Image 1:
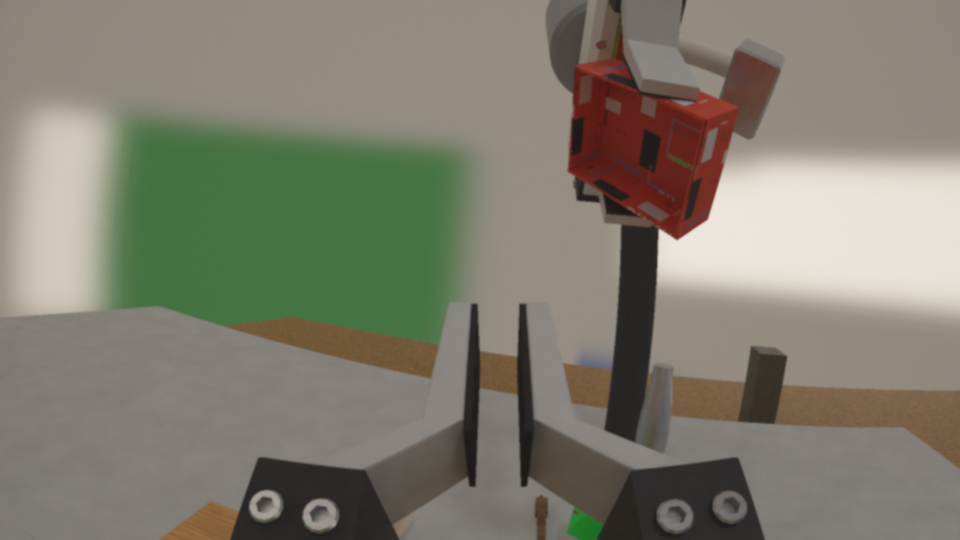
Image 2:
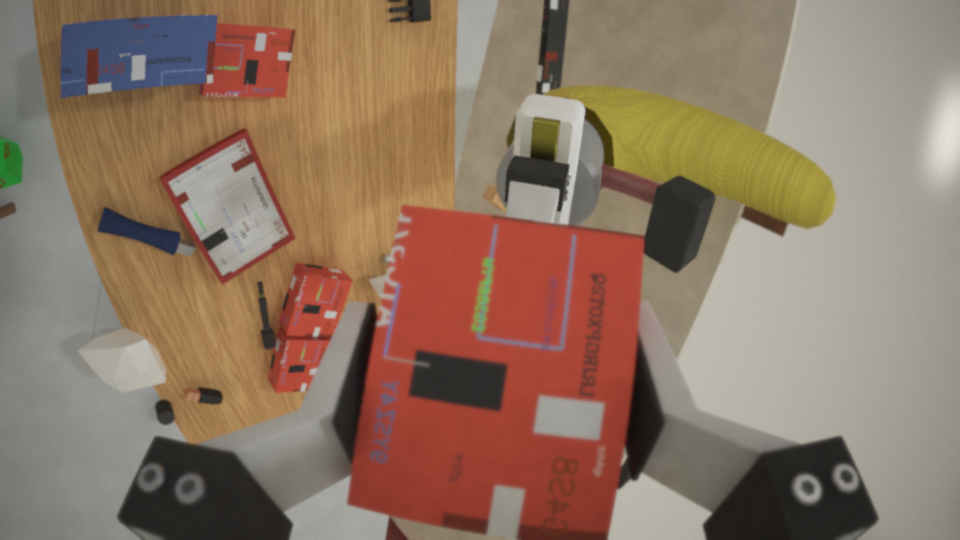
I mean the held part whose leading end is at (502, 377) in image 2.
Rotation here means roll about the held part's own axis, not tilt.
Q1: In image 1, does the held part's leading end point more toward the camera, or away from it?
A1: Toward

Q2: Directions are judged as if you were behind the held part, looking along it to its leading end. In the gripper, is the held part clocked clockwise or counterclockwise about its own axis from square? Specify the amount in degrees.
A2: Clockwise, 9 deg
